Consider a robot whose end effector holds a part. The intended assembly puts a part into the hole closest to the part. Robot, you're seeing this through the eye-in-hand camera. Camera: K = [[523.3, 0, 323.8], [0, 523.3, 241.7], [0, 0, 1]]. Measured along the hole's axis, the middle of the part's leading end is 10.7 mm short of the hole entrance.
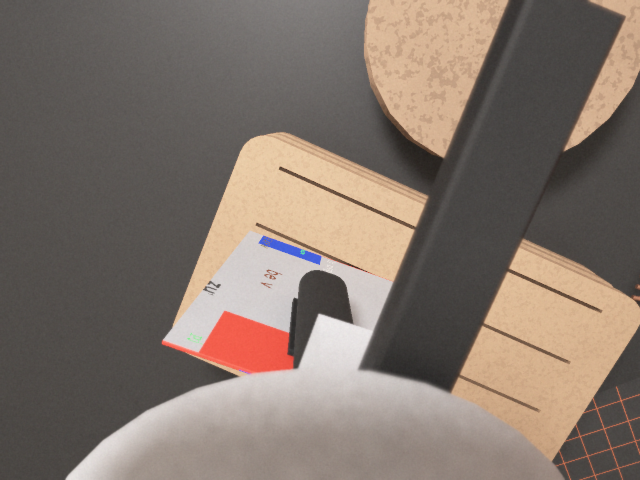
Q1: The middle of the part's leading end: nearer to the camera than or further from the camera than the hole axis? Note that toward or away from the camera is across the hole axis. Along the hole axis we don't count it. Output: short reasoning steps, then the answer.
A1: Leading end at (321, 257), hole at (322, 253)
Gap along the axis ≈ 10.7 mm
Pushed straight in, it lands at (323, 249)
Its miss has a component of 4.0 px nearer to the camera
Scale that way ≈ 2.57 px/mm
Offset = 4.0 / 2.57 = 1.6 mm
Answer: nearer
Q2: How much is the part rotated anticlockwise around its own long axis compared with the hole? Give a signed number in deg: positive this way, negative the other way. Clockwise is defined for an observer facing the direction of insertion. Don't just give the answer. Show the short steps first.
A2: Across its leading end, its midline runs from (253, 232) to (389, 281)
Matched to the hole, that would run from (254, 228) to (387, 285)
So it's rolled about 4° anticlockwise
Answer: 4
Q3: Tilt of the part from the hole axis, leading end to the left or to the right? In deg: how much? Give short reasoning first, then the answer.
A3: Leading end at (321, 257)
10 mm back along its center line: (319, 265)
If it were straight, that would be at (319, 264)
The difference has a component of 0.7 px to the right
At about 2.97 px/mm, that's 0.7 / 2.97 = 0.2 mm
Its back end leans asin(0.2 / 10) = 1° that way, so its leading end points to the left
Answer: 1 deg left
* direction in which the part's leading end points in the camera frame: [0.06, -0.27, 0.96]
